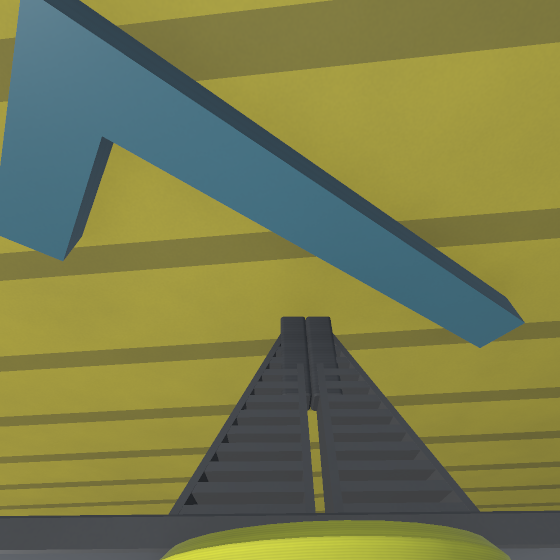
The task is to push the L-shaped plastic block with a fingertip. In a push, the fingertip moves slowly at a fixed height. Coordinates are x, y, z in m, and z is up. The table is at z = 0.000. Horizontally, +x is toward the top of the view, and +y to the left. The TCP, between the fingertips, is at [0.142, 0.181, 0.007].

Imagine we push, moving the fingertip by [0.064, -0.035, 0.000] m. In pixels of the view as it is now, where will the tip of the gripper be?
[477, 134]

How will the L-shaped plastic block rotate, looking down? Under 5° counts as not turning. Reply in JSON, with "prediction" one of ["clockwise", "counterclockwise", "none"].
{"prediction": "counterclockwise"}
